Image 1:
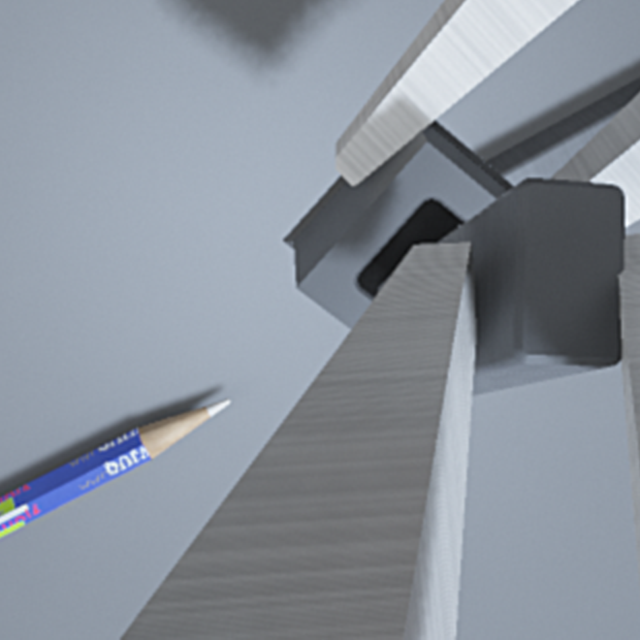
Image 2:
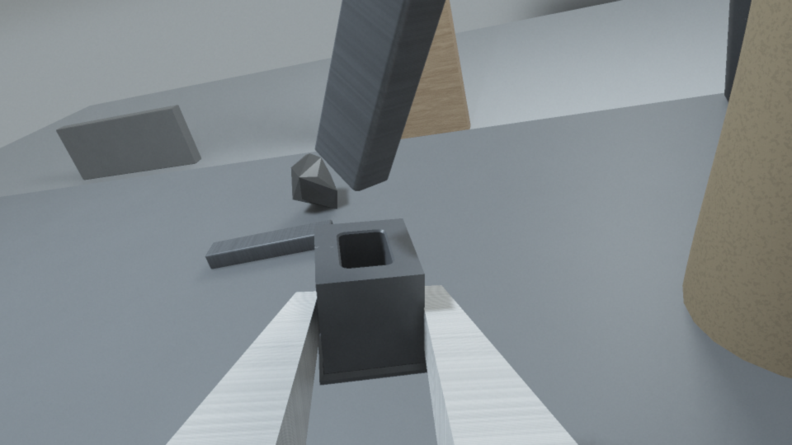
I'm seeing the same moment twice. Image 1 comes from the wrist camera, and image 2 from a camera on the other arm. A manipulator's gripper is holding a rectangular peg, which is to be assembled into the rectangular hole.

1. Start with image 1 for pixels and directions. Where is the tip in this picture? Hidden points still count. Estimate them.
(411, 342)
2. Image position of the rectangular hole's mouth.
(419, 260)
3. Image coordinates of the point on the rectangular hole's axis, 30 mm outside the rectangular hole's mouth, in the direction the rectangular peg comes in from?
(438, 315)
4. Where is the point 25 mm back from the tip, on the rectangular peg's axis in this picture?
(441, 329)
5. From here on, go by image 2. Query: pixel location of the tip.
(350, 165)
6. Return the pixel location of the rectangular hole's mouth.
(364, 247)
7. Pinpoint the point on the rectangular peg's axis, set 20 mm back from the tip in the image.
(365, 107)
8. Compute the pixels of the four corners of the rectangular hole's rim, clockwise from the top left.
(337, 233), (383, 229), (393, 263), (341, 268)
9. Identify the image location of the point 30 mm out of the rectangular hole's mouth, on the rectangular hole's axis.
(358, 147)
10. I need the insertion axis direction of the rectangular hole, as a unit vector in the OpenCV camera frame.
[0.02, 0.91, 0.42]
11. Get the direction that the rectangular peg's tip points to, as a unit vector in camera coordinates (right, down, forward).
[-0.25, 0.68, 0.70]
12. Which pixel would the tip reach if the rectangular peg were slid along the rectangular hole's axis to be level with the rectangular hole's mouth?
(355, 236)
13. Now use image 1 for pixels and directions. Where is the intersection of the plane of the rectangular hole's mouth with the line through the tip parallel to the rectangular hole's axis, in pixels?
(399, 299)
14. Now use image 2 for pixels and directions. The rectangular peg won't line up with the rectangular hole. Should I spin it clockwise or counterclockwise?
Spin it 35° clockwise.
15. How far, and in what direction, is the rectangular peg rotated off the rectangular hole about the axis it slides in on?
35 degrees counterclockwise
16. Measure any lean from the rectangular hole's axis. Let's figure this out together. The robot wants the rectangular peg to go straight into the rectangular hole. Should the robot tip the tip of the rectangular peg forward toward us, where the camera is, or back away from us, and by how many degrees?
Forward toward us, 22 degrees.
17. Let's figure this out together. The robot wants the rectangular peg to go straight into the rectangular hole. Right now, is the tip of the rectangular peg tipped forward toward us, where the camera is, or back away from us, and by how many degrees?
Back away from us, 22 degrees.
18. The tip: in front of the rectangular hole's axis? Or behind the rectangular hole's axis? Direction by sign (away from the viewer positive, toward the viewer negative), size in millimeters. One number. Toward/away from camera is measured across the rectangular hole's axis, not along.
7.9
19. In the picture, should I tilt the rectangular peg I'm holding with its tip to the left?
No
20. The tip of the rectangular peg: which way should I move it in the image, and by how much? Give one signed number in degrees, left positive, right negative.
-14°
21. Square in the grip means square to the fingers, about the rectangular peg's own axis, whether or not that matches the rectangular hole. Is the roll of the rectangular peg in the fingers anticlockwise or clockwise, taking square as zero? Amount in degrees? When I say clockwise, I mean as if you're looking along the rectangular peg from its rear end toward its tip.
Clockwise, 4°
